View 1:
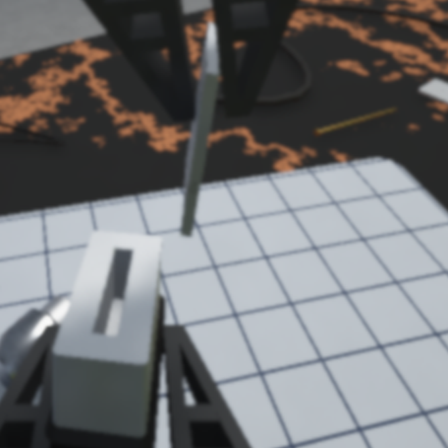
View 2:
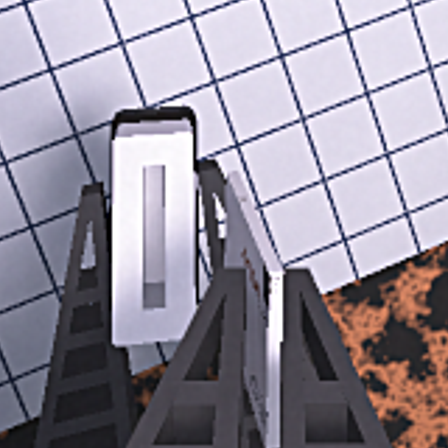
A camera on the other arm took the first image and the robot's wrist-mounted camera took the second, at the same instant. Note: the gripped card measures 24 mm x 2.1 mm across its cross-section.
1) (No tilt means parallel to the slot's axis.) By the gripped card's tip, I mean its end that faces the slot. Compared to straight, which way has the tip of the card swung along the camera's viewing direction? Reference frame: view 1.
Away from the camera

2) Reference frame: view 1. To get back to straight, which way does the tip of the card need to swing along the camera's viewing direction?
Toward the camera

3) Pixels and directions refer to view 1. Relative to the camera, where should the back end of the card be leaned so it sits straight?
Away from the camera

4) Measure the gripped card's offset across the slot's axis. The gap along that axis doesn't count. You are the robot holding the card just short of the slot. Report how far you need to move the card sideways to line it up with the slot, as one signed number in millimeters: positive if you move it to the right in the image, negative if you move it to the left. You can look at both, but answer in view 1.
-14 mm

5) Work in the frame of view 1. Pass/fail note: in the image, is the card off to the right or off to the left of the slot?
Off to the right

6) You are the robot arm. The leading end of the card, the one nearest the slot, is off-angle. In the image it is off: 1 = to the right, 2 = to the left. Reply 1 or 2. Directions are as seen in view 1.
2

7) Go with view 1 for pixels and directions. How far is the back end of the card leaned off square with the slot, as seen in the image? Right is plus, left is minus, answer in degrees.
5°

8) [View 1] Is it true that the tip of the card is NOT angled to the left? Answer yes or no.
no

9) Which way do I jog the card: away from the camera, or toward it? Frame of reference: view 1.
toward
